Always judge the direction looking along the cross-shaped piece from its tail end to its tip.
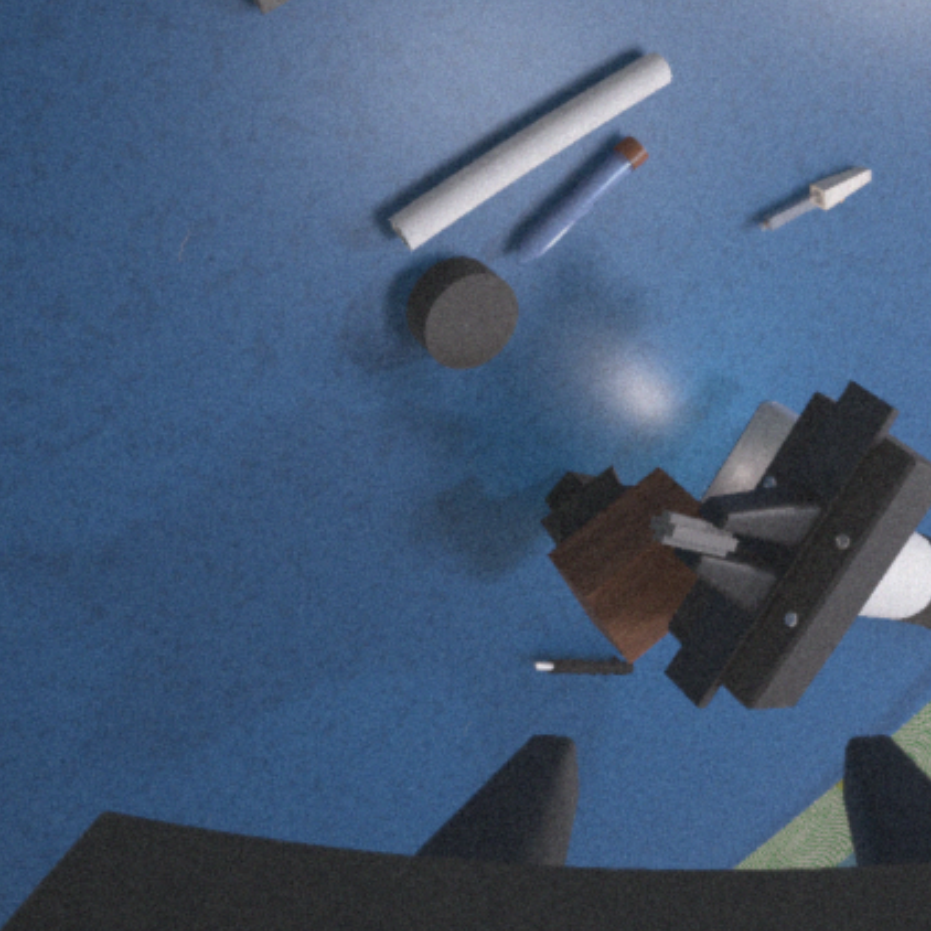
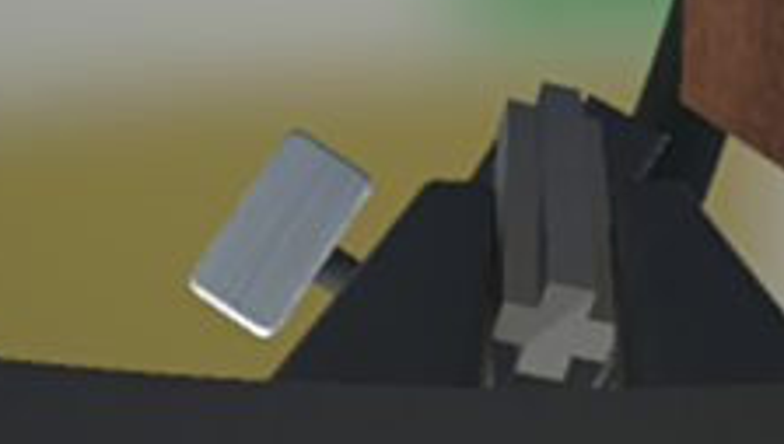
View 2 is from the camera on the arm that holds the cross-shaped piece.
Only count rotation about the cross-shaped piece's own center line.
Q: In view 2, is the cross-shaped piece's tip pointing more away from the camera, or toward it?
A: Away

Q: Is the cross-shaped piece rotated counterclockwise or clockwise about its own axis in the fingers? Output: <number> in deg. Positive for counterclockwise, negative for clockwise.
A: -16

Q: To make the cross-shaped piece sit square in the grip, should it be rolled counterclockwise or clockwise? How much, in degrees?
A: 16° counterclockwise
